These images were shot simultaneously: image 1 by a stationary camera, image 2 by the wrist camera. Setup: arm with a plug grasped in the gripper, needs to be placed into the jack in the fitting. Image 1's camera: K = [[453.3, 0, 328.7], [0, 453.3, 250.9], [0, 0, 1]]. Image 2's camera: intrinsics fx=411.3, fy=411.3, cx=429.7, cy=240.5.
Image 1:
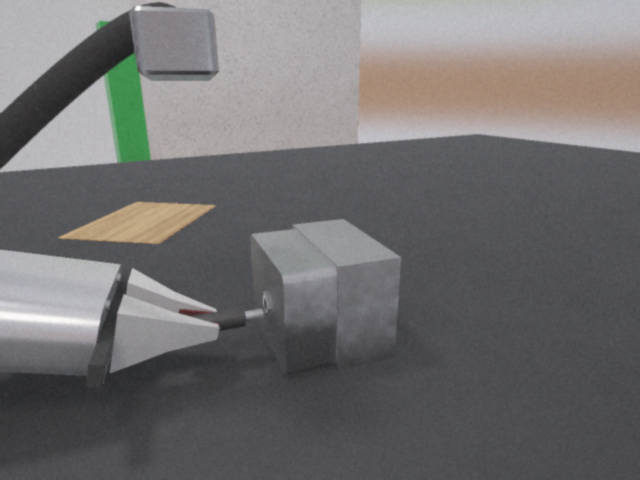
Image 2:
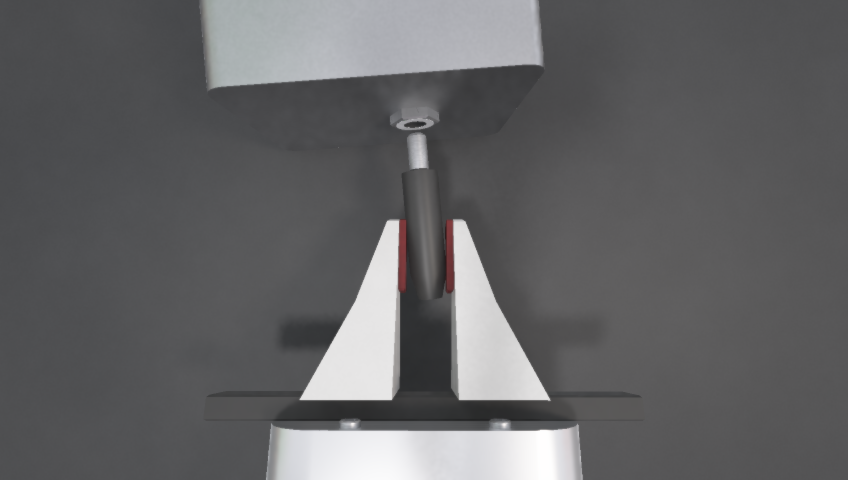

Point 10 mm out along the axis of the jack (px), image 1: [247, 306]
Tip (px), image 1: [263, 313]
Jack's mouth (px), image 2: [415, 124]
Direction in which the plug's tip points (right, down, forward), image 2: [-0.09, -1.00, 0.00]
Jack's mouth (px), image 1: [265, 303]
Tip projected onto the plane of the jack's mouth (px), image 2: [415, 130]
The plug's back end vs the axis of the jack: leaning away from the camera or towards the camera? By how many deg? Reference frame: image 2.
0 degrees
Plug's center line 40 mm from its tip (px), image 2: [428, 274]
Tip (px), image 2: [416, 134]
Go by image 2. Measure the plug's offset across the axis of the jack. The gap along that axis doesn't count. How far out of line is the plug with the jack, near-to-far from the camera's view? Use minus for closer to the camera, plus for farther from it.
+5.5 mm
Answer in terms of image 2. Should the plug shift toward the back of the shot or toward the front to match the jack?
Toward the front
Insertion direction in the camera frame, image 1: [0.93, -0.13, 0.35]
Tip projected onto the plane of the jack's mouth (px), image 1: [265, 313]
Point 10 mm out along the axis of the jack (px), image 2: [418, 161]
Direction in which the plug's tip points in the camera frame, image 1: [0.93, -0.13, 0.35]
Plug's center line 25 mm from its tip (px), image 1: [217, 321]
